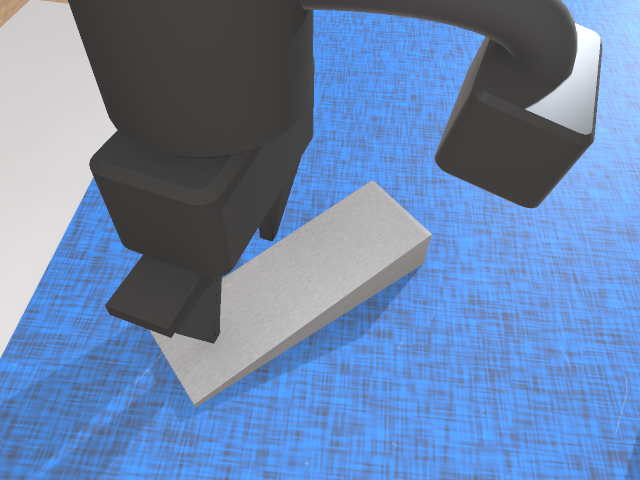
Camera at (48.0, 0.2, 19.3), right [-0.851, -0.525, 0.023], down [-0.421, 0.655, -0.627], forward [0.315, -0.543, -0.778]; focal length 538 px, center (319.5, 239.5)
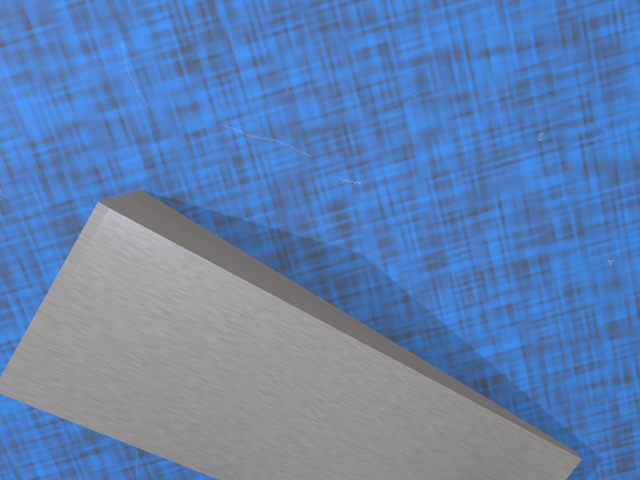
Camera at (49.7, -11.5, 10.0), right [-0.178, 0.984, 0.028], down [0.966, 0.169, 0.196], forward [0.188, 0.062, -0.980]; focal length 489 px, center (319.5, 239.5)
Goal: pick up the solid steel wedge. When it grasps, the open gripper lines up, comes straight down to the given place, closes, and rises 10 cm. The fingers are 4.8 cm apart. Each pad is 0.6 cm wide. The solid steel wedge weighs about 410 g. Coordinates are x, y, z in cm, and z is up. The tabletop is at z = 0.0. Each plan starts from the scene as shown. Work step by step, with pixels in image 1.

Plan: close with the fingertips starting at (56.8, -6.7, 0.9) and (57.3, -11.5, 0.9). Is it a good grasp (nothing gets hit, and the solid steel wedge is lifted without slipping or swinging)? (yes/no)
Open fingertips: (209, 325) and (270, 239)
Their height above the table: 0.9 cm
Way in: clear.
The fingers overlap it by 0.3 cm from their tips.
They meet a corner or a slope.
That's too steep for friction to hold.
Answer: no

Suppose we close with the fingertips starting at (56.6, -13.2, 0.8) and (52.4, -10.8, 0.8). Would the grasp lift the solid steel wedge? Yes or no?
Open fingertips: (305, 223) and (360, 303)
Their height above the table: 0.8 cm
Way in: clear.
The fingers overlap it by 0.8 cm from their tips.
Width at the pads: 3.9 cm
Once gripped, the pads press on it about 5° from head-on.
Weight: about 410 g
Center of mass: (321, 270), 0.6 cm horizontally from the middle of where it's gripped
The pads can hold that.
Answer: Yes
